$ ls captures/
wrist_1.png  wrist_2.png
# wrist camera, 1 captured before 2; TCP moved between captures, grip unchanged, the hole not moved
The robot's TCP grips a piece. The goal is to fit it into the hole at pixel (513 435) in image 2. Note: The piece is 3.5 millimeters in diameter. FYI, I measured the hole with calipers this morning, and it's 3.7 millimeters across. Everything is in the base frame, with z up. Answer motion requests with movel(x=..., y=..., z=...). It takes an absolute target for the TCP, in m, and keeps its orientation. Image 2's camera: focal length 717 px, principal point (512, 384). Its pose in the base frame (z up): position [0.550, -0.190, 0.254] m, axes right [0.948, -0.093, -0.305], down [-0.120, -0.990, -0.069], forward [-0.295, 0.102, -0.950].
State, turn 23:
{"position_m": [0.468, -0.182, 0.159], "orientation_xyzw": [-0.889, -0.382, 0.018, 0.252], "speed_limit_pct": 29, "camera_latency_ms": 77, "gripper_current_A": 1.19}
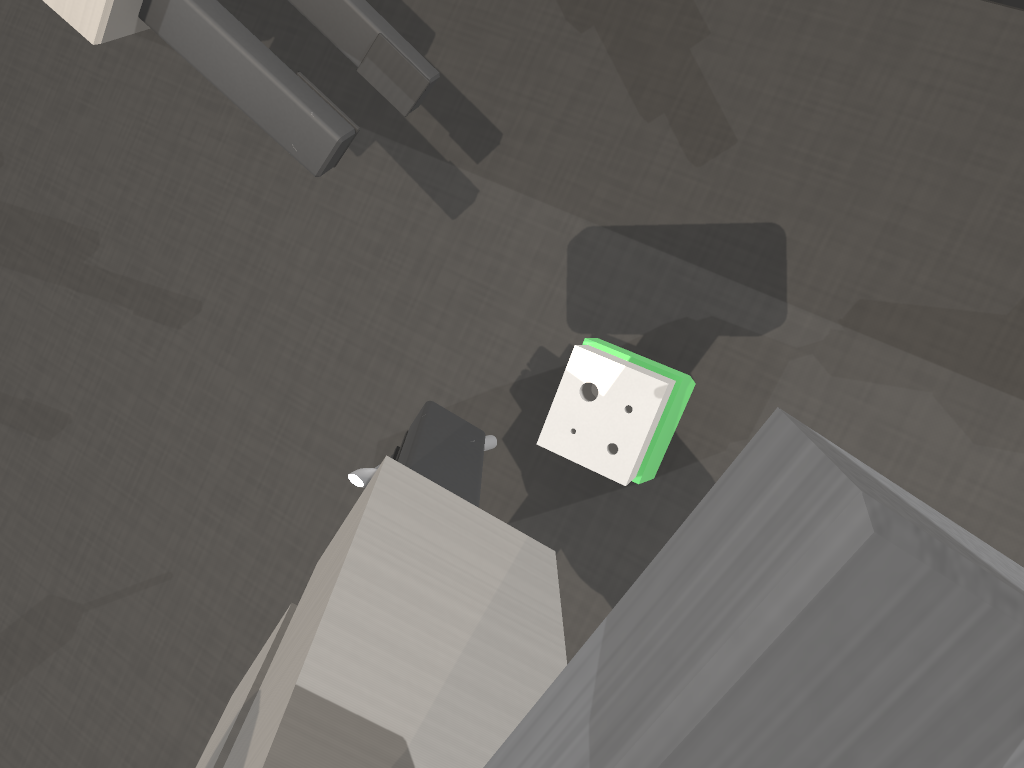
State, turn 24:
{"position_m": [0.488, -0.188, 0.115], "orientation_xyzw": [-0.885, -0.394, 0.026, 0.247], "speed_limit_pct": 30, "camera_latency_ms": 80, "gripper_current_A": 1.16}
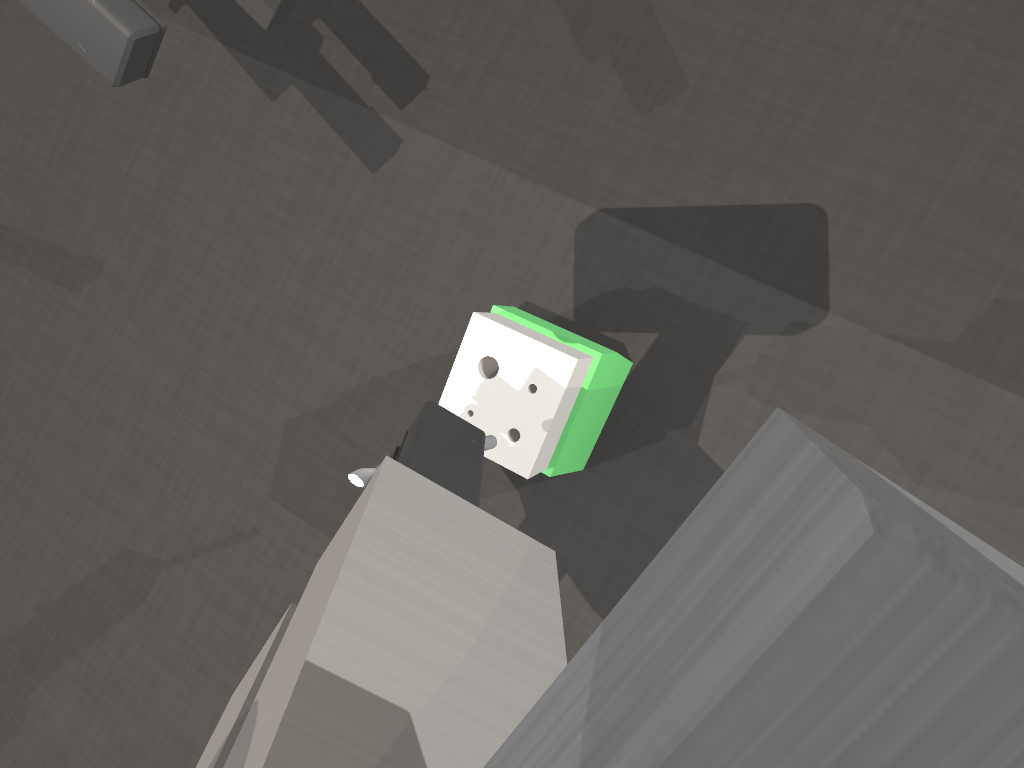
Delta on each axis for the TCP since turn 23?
[0.020, -0.006, -0.044]
